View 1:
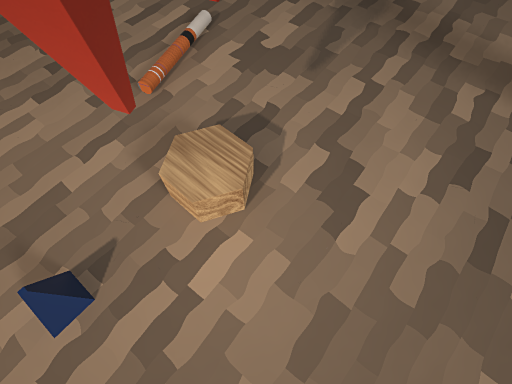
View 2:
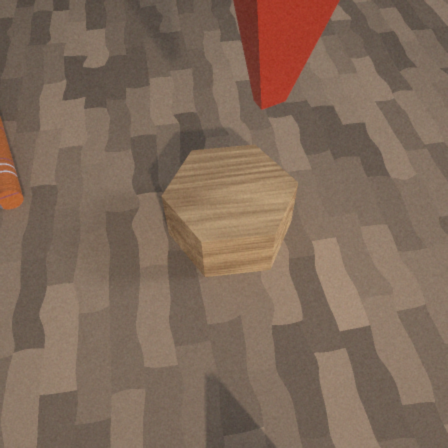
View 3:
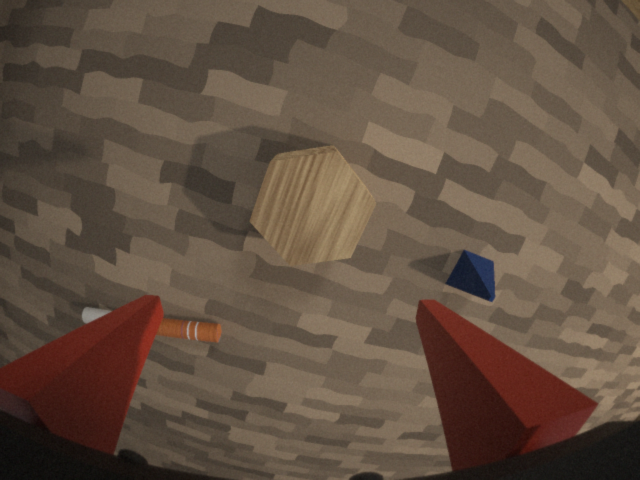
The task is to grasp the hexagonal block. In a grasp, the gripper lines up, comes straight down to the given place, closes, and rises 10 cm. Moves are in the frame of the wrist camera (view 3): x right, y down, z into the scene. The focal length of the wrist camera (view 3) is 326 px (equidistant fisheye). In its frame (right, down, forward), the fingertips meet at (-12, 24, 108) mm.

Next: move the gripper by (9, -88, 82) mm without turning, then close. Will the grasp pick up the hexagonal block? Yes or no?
No

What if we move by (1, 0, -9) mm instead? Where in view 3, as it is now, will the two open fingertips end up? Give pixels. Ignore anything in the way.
(151, 309) and (426, 314)

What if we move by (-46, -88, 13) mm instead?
(100, 103) and (291, 83)

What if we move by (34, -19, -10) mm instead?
(243, 254) and (516, 255)
